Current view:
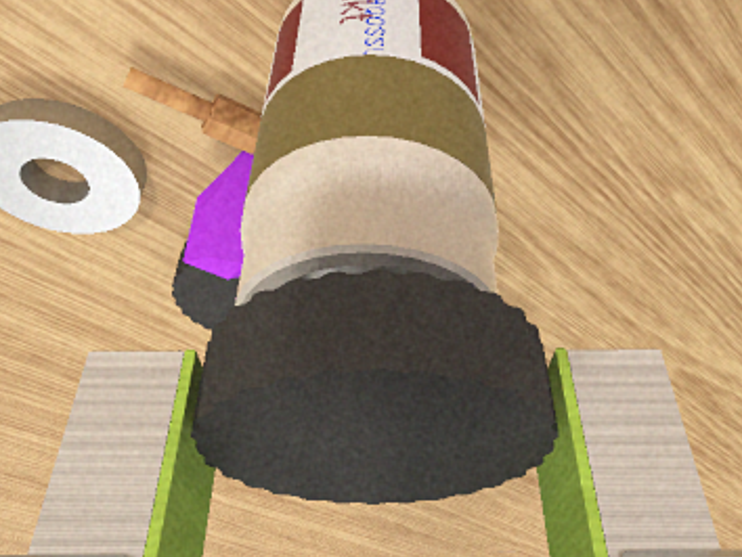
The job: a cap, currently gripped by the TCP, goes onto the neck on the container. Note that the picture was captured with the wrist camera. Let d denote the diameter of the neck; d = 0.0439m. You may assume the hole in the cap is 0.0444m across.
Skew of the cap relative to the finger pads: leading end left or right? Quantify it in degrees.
0.0 deg
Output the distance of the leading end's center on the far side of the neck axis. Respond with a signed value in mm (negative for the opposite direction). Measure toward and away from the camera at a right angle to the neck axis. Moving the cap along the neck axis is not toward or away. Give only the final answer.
-4.8
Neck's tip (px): (367, 329)
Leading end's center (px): (375, 362)
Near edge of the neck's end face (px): (368, 252)
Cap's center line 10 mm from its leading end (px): (375, 427)
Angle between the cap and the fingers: 0.0 deg
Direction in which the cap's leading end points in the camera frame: [-0.01, -0.76, 0.65]
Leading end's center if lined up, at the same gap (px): (365, 377)
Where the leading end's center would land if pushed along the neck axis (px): (376, 314)
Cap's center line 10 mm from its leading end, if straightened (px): (374, 426)
